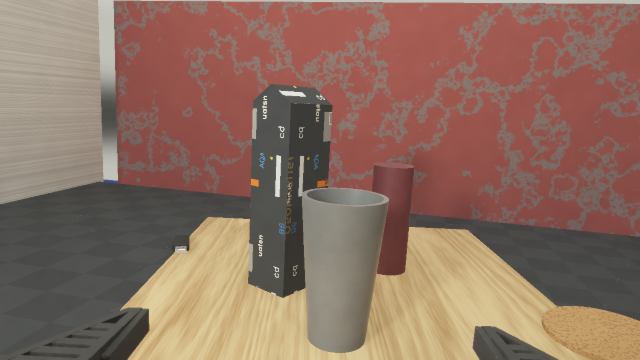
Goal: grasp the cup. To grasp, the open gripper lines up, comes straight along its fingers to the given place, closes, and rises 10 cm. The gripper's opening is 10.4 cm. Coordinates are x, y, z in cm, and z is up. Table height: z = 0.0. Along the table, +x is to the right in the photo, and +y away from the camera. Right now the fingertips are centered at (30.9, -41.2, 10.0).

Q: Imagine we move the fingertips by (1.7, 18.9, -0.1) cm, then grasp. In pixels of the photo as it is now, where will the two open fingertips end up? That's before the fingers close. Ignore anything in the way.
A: (268, 198) and (410, 206)

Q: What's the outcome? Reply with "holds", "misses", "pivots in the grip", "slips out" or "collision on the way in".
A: holds
